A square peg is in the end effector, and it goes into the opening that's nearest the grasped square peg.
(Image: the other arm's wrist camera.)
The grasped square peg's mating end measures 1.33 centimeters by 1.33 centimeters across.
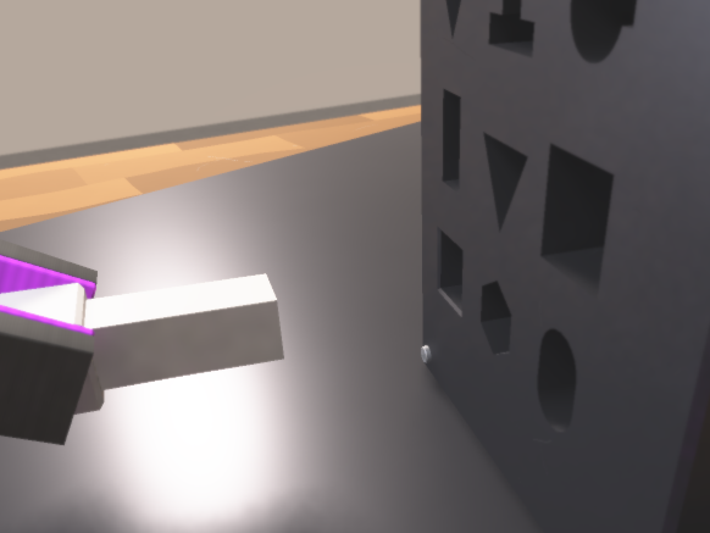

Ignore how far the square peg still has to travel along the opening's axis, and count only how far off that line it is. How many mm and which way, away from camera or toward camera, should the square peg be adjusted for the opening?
2.1 mm toward the camera.
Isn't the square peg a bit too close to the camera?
No
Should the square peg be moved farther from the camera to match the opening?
No
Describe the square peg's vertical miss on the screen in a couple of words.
Too far down
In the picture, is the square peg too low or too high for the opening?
It's too low in the picture.
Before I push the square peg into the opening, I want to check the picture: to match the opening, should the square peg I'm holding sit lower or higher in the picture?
higher
